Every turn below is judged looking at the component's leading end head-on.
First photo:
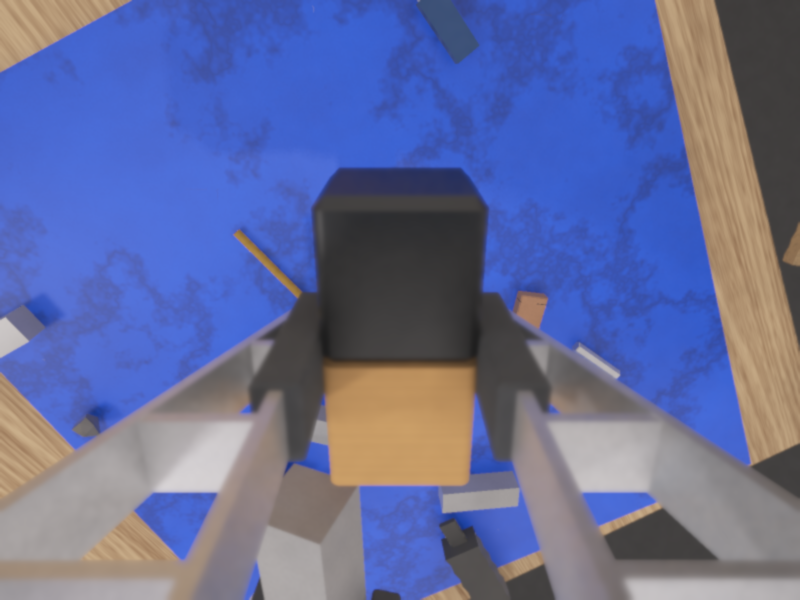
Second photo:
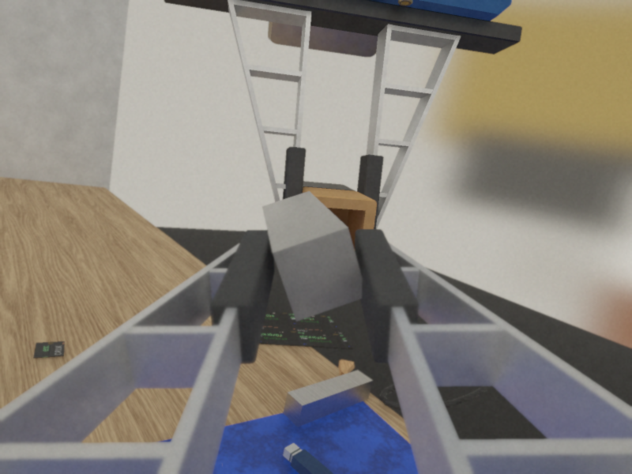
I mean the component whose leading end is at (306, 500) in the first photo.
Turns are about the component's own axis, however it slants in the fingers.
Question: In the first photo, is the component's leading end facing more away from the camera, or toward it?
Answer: toward
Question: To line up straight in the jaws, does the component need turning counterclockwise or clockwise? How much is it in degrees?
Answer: 16° counterclockwise
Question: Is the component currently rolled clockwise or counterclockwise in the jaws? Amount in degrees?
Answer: 16° clockwise
